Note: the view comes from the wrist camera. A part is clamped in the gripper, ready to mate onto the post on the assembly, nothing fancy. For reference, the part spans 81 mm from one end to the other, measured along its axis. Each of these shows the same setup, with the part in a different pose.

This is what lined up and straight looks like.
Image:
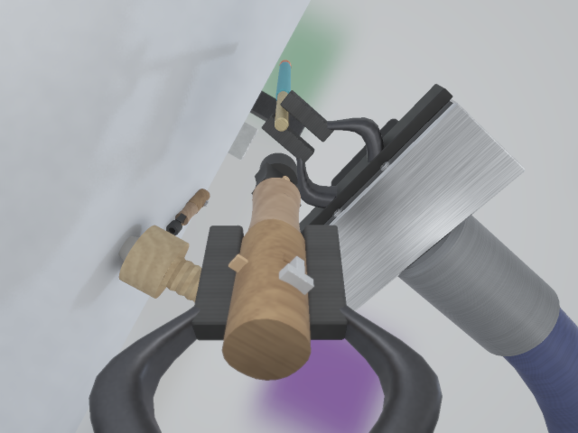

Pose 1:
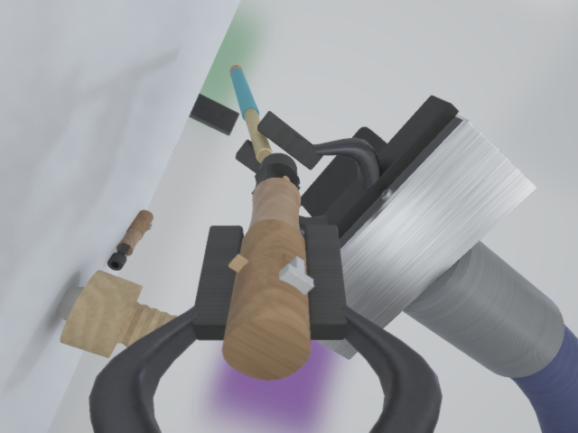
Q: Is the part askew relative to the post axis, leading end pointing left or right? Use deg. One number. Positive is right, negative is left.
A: 10.0

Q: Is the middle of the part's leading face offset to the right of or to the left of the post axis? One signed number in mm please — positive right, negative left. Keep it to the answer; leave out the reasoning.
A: 3.0

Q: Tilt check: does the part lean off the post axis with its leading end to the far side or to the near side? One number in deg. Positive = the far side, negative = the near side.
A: 4.4

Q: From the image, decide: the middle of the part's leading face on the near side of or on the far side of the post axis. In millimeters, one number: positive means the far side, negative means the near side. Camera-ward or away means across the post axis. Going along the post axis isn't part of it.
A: 1.0

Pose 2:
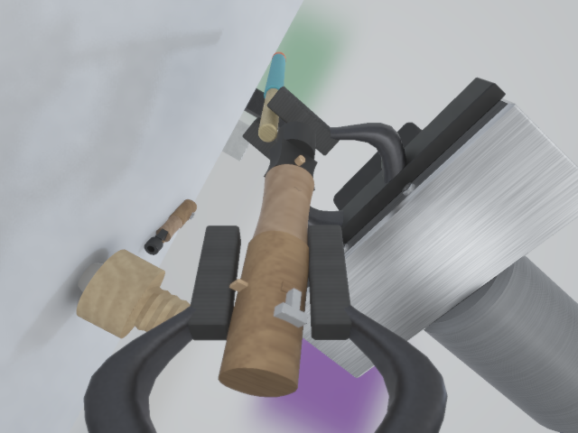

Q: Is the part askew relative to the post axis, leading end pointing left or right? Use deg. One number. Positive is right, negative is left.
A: 5.0

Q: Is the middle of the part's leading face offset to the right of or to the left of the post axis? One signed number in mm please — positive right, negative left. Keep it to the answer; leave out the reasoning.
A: 9.9

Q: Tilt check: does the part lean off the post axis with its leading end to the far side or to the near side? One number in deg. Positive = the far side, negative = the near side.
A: -18.4

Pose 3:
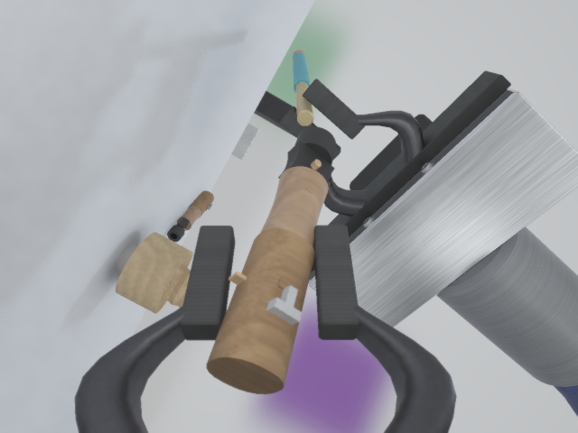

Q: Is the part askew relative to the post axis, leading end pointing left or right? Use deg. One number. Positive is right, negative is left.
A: 15.0

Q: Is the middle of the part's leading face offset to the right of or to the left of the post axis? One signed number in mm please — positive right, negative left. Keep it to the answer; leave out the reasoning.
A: 2.9

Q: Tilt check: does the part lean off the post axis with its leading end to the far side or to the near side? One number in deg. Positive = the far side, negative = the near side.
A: -13.6

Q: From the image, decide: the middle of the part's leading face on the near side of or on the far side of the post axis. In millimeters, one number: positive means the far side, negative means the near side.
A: 0.7

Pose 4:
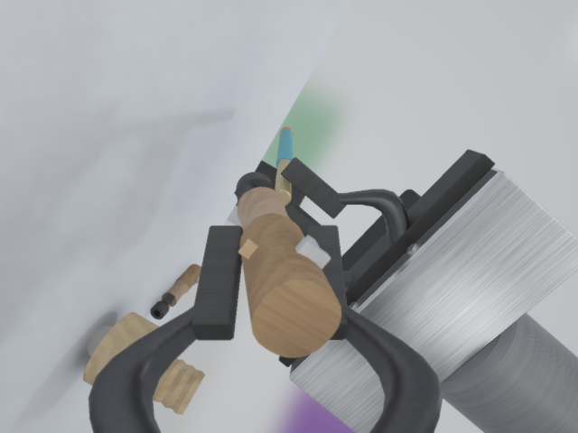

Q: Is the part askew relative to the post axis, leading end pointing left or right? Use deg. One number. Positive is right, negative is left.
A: -10.0

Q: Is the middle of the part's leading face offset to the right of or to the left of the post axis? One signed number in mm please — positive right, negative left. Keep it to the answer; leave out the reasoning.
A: -10.7

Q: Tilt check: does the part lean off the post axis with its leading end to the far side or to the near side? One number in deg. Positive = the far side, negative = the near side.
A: 2.2

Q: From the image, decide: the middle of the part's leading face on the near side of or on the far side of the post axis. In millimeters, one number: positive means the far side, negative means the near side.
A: -2.8

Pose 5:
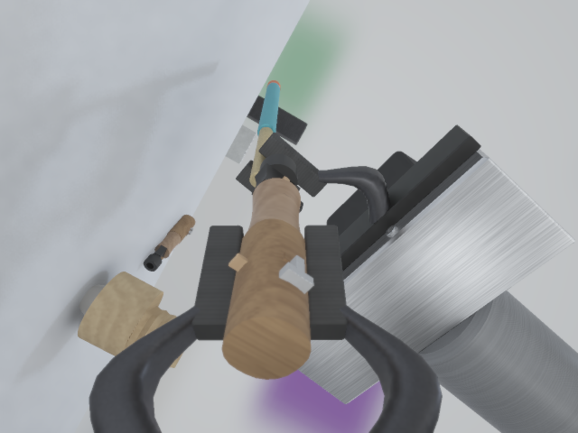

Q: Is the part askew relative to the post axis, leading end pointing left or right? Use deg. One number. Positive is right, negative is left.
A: 0.1

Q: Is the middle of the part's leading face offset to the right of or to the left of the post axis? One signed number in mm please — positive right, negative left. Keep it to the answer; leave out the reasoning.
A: 6.7

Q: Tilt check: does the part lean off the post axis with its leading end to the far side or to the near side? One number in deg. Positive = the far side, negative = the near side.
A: 0.4

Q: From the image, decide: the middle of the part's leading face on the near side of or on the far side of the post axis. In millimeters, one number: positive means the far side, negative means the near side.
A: -4.8

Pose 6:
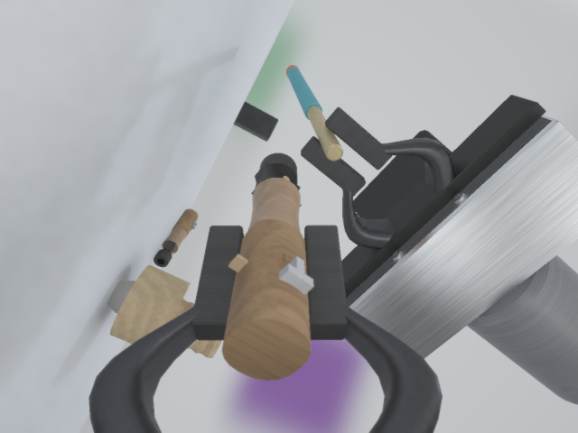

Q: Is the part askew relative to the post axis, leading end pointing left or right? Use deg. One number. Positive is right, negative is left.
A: 5.4

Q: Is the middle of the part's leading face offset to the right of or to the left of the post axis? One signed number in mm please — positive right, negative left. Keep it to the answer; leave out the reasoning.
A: -21.3

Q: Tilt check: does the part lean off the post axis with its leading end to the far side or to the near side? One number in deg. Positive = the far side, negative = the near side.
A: 2.0

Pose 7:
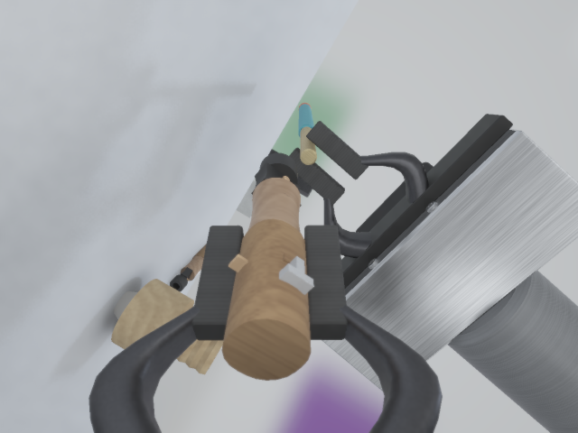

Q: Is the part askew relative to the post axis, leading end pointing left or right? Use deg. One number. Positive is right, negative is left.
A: -1.2

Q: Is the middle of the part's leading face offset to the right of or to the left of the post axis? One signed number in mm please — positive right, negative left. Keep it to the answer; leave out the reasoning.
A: -11.2

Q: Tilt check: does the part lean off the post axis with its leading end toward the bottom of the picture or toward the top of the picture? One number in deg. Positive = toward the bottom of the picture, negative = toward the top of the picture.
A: -8.4

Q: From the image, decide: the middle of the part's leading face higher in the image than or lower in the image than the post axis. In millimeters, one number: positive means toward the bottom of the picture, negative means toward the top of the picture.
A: 0.3
